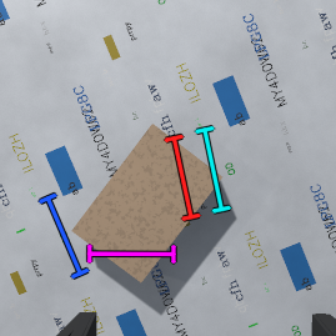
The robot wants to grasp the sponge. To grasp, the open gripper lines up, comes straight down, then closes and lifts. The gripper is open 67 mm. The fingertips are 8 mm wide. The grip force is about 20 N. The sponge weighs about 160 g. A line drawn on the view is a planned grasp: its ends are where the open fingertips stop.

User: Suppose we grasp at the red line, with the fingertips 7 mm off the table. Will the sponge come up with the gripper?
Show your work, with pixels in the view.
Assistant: Open fingertips: (174, 138) and (191, 217)
Way in: a finger hits the sponge at (168, 137).
Answer: No.
